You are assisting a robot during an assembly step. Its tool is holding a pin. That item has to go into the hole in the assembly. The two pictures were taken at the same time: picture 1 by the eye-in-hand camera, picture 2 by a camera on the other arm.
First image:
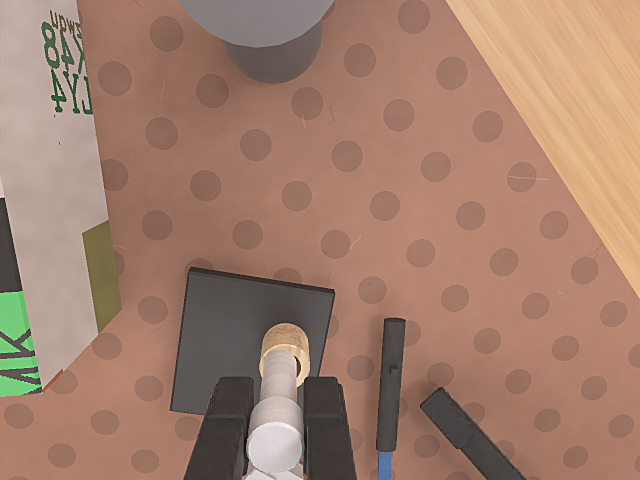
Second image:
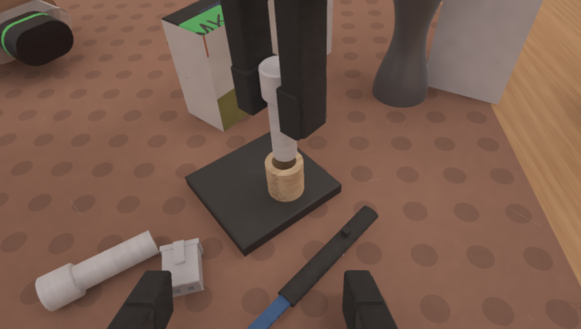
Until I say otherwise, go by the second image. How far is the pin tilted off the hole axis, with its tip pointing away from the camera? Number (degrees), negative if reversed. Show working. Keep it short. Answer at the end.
Tip at x=285, y=153
30 mm back along its center line: x=279, y=80
If it were straight, that would be at x=279, y=80
The difference has a component of 0.1 px away from the camera
At about 1.91 px/mm, that's 0.1 / 1.91 = 0.1 mm
Its back end leans asin(0.1 / 30) = 0° that way
So: 0
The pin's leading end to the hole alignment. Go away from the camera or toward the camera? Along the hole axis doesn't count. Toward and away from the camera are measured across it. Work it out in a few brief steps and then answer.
The second image: tip at x=285, y=153, hole at x=284, y=160
The first image: tip at x=280, y=364, hole at x=284, y=368
Let g be the gap along the axis, d the offset away from the second image's camera, and s the offset to the right in the second image
s ≈ 0.6 mm
In the second image it looks 2.7 mm out along the axis: 0.7 g + 0.71 d = 2.7
In the first image it looks -1.0 mm out along the axis: 0.46 g - 0.59 d - 0.66 s = -1.0
Solving: g = 1.6 mm, d = 2.3 mm
So: toward
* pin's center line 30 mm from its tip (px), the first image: x=276, y=433
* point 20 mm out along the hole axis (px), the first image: x=283, y=410
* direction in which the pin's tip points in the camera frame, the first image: [-0.05, -0.22, 0.97]
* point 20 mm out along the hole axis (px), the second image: x=280, y=116
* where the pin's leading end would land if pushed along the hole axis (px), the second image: x=285, y=156
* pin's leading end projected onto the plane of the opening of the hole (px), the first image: x=280, y=361
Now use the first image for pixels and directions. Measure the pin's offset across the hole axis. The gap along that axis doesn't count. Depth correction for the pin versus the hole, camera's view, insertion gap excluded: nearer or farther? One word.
farther
